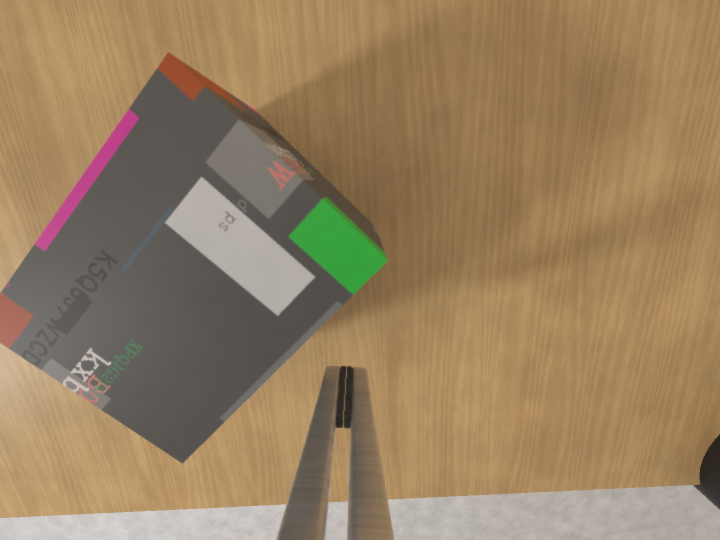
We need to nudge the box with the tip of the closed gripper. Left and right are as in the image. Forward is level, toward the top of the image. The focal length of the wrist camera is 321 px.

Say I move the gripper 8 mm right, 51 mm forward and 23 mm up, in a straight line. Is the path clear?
No.
